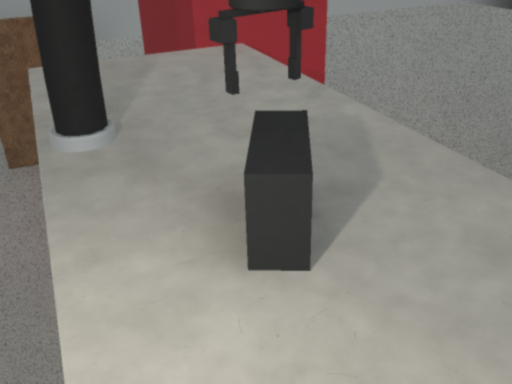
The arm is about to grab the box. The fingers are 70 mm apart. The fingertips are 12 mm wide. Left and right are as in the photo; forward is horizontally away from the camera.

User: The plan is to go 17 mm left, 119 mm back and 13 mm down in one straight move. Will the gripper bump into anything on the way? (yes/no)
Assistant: no
